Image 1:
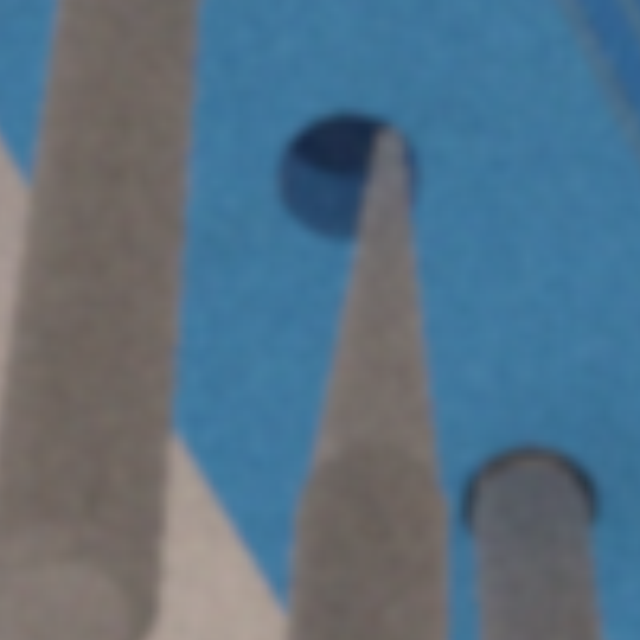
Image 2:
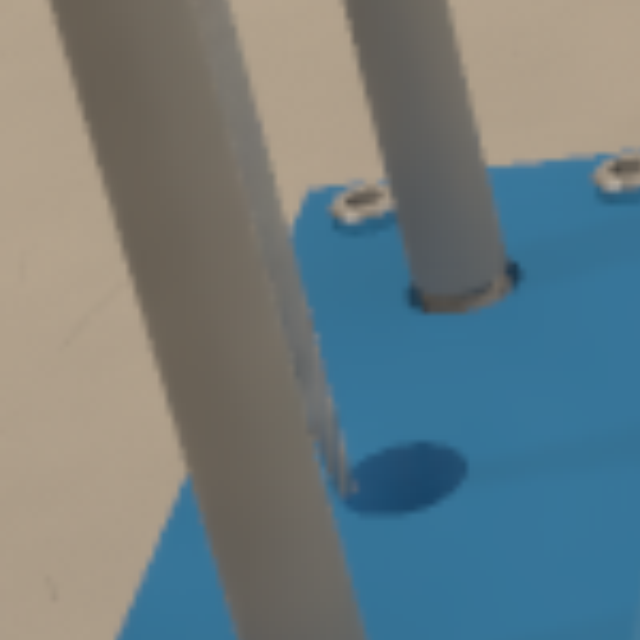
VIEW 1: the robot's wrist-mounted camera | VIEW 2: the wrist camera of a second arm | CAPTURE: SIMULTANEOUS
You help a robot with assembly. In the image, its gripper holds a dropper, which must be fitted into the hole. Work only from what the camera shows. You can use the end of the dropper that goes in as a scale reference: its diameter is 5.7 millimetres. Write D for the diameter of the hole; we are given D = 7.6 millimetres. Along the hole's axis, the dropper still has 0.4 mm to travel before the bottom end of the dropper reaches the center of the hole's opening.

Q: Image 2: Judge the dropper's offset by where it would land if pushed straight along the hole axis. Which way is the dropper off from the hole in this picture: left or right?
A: left

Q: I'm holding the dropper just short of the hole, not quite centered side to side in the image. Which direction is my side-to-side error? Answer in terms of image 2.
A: Leftward.

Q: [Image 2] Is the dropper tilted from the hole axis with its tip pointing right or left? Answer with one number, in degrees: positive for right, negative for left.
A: +3

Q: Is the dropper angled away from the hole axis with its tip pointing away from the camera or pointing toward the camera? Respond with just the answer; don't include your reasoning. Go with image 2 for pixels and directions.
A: away

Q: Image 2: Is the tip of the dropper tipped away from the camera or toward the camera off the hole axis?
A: away

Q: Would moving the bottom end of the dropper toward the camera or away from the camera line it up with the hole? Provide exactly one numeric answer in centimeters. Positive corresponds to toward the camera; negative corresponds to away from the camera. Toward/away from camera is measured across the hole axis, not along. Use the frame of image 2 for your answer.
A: -0.03
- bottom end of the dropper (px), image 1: (390, 137)
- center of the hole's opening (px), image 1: (348, 177)
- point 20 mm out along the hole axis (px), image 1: (351, 372)
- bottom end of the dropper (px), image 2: (345, 490)
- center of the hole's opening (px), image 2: (402, 478)
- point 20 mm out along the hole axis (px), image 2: (323, 175)
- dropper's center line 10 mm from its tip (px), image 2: (299, 353)
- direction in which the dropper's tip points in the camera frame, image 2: [0.26, 0.82, 0.51]
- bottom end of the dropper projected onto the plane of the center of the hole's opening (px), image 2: (347, 496)
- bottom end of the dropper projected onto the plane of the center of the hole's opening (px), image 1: (390, 133)
